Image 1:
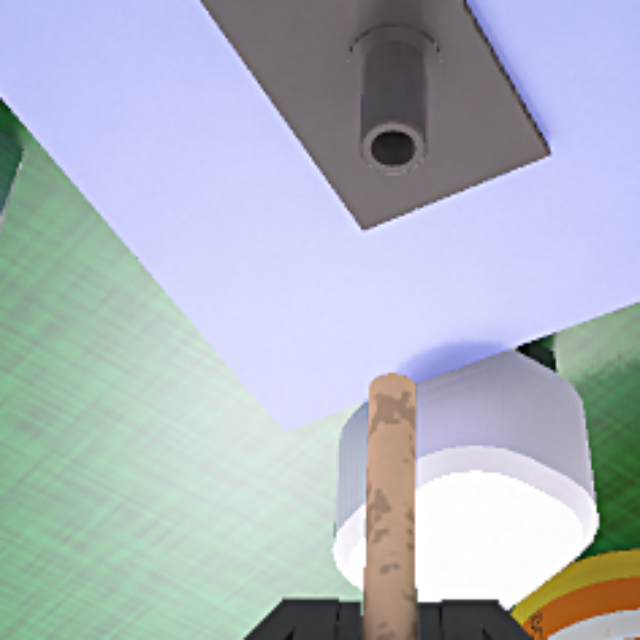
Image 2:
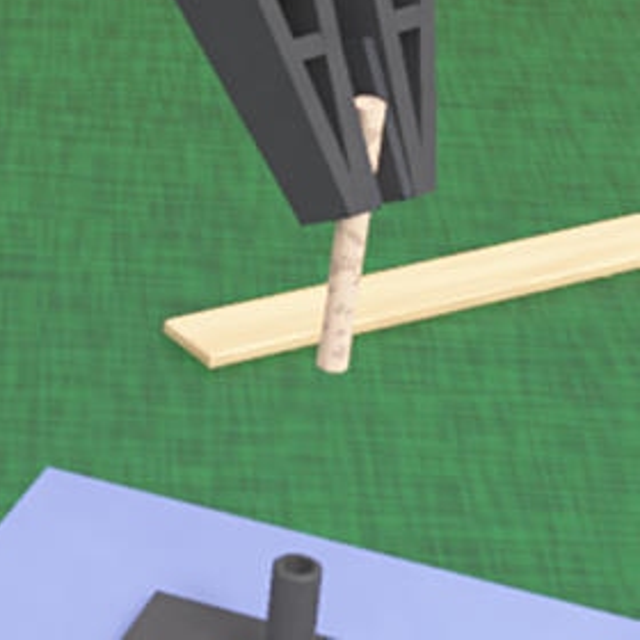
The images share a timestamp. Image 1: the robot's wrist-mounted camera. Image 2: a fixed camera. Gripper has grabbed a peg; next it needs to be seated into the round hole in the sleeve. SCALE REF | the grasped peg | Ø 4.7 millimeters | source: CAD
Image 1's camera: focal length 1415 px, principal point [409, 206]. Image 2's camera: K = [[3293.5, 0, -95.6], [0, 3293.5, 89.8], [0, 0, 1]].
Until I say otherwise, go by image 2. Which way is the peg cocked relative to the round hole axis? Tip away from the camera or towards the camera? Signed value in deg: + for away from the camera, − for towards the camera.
1
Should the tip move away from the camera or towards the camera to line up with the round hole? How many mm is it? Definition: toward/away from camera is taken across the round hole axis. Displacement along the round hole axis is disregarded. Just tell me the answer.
1.5 mm away
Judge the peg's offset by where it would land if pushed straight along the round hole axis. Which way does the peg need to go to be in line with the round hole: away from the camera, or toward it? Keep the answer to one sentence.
It needs to go away from the camera.
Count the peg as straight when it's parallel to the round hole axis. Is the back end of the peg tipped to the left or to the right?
right
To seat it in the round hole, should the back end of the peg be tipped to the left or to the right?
left
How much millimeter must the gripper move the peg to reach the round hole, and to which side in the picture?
1.9 mm to the left
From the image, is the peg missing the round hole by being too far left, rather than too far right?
No
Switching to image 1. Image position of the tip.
[392, 388]
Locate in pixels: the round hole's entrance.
[393, 148]
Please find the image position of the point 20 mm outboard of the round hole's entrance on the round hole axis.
[391, 256]
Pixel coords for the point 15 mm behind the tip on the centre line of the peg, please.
[391, 509]
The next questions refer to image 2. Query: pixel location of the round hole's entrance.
[297, 565]
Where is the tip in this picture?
[331, 364]
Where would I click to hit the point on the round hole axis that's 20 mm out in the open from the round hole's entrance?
[309, 457]
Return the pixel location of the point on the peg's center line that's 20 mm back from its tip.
[348, 251]
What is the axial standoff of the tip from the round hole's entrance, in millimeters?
37.8
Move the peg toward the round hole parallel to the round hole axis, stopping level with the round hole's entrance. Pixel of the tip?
[309, 571]
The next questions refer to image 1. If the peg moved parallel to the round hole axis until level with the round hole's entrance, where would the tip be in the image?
[395, 164]
